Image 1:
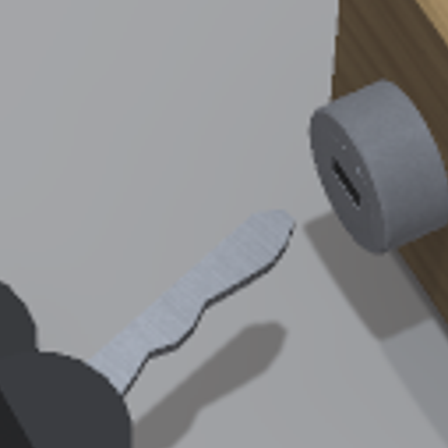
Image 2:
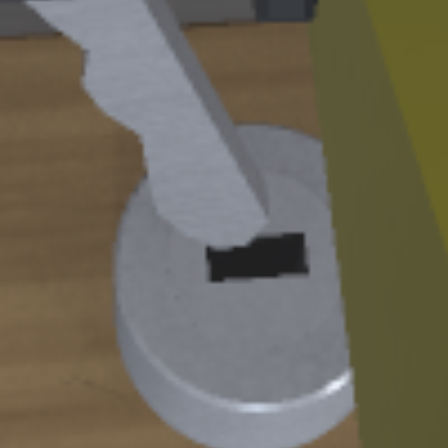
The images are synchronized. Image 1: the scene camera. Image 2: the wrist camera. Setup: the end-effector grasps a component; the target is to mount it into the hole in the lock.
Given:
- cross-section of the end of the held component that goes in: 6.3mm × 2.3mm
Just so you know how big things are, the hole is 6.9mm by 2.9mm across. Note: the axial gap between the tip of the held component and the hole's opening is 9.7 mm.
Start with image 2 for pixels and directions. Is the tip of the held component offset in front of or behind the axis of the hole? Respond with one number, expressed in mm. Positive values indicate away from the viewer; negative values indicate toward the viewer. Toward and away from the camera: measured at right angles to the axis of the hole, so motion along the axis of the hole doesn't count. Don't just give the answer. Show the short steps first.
Image 2: leading end at (231, 229), hole at (256, 257)
Image 1: leading end at (288, 218), hole at (346, 182)
Let g be the gap along the axis, d the offset away from image 2's camera, and s the offset to the right in image 2
s ≈ -1.9 mm
In image 2 it looks 1.4 mm out along the axis: 0.36 g + 0.93 d + 0.02 s = 1.4
In image 1 it looks 8.4 mm out along the axis: 0.95 g + 0.3 d + 0.09 s = 8.4
Solving: g = 9.7 mm, d = -2.2 mm
Answer: -2.2
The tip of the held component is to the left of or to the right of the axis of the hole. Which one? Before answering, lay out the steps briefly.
Leading end at (231, 229), hole at (256, 257)
Gap along the axis ≈ 9.7 mm
Pushed straight in, it lands at (226, 286)
Its miss has a component of 27.3 px to the left
Scale that way ≈ 14.54 px/mm
Offset = 27.3 / 14.54 = 1.9 mm
Answer: left
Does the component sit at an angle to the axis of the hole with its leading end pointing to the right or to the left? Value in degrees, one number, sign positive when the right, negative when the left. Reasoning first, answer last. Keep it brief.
Leading end at (231, 229)
20 mm back along its center line: (140, 81)
If it were straight, that would be at (245, 86)
The difference has a component of 105.2 px to the left
At about 17.8 px/mm, that's 105.2 / 17.8 = 5.9 mm
Its tail end leans asin(5.9 / 20) = 17° that way, so its leading end points to the right
Answer: 17
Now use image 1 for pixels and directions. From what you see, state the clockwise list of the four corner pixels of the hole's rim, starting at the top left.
(333, 155), (361, 196), (359, 209), (332, 168)
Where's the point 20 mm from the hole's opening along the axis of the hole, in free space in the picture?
(207, 244)
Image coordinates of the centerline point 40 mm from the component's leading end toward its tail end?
(59, 423)
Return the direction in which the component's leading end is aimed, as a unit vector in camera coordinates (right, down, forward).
[0.70, -0.60, 0.39]
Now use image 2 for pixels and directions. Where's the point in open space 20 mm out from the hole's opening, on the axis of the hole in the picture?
(273, 129)
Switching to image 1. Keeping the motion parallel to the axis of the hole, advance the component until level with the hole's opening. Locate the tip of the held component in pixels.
(356, 188)
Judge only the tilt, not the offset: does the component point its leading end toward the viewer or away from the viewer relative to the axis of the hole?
away
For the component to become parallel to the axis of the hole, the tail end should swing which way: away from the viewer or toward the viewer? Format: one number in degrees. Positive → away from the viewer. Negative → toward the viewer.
5
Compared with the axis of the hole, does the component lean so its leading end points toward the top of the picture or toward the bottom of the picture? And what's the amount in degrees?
up, 16°
